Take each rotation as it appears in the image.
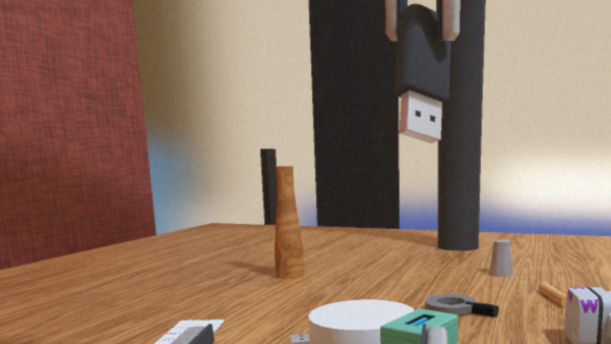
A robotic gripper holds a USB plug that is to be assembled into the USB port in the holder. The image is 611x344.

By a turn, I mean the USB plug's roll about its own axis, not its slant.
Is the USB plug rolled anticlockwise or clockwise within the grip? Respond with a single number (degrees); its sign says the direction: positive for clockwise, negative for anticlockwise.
-29
